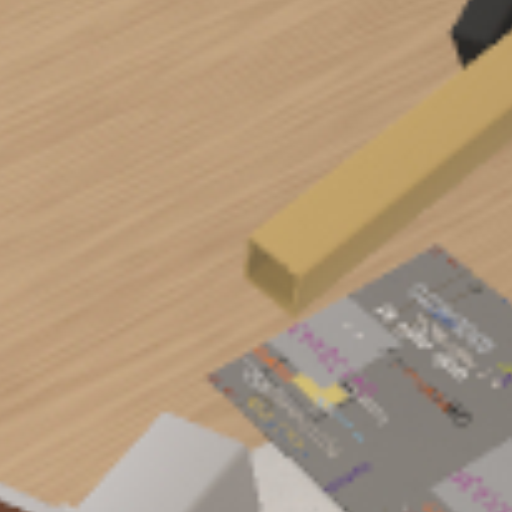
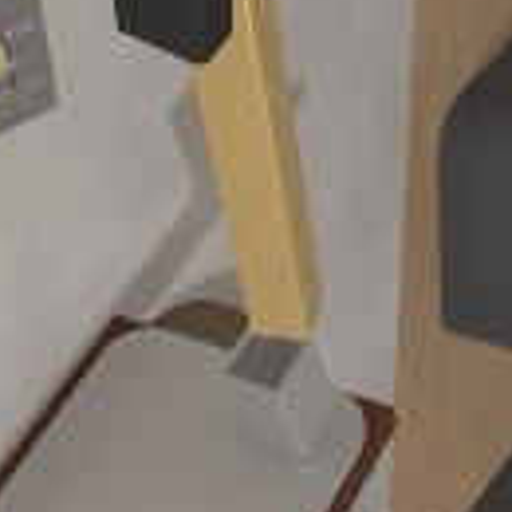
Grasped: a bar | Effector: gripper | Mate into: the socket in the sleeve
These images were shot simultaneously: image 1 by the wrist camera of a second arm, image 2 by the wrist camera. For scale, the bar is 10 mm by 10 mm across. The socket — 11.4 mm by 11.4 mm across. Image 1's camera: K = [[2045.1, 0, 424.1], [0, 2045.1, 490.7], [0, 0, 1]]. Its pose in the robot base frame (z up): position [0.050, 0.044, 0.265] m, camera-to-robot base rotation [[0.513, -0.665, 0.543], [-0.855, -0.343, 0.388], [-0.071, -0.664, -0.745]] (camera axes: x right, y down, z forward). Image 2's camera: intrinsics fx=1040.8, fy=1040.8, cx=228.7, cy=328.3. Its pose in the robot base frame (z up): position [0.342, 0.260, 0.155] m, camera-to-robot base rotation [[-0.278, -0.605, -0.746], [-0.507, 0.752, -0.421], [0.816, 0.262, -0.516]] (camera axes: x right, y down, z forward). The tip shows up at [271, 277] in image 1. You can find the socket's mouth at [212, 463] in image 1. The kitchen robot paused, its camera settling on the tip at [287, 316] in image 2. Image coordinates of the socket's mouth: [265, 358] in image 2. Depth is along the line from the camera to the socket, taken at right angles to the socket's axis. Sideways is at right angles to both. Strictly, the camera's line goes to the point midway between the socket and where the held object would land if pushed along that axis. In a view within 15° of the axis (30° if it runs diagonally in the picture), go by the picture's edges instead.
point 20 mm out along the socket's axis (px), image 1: [292, 371]
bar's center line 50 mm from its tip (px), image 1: [500, 94]
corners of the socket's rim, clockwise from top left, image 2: [255, 328], [305, 344], [275, 391], [225, 373]
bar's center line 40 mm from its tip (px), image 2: [245, 103]
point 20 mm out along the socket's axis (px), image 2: [236, 291]
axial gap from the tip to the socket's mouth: 23.4 mm
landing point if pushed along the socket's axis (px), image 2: [318, 395]
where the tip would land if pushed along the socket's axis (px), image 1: [173, 384]

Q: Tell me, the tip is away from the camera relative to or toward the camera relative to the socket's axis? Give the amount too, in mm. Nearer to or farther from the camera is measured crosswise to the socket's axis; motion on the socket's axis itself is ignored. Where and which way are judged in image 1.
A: toward, 9.1 mm

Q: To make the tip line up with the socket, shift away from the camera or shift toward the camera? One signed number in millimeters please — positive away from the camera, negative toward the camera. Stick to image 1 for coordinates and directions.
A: 9.1

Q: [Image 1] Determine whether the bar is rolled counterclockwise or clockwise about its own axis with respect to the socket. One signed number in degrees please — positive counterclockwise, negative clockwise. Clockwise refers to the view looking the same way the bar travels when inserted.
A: 16

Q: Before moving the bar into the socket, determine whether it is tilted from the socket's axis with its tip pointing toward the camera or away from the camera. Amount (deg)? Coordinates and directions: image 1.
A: away, 6°

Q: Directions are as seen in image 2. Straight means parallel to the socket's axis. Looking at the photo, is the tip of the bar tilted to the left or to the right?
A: To the left.

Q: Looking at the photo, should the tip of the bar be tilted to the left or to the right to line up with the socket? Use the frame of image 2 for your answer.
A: To the right.
